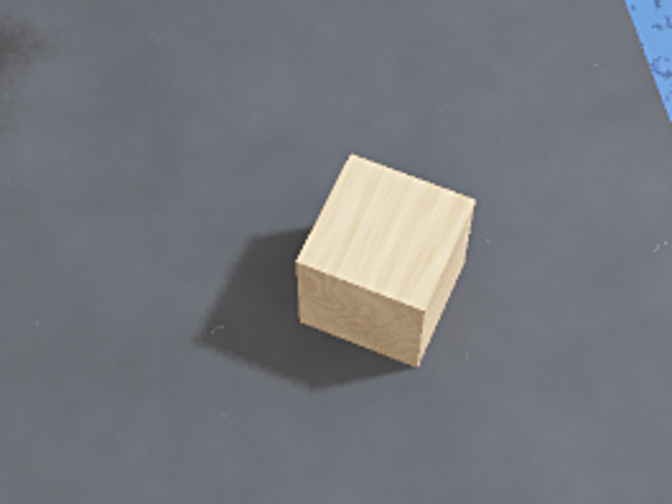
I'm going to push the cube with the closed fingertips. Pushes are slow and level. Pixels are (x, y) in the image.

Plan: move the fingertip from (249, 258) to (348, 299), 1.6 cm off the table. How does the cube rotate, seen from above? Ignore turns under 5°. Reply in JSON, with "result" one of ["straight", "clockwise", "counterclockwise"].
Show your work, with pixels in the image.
In the image, it goes mostly right.
The center of mass is at (384, 262). Projected to the push's height, it's at (383, 275).
The push's line passes below the center of mass.
Pushing right, below the center of mass, turns it counterclockwise.
Answer: {"result": "counterclockwise"}
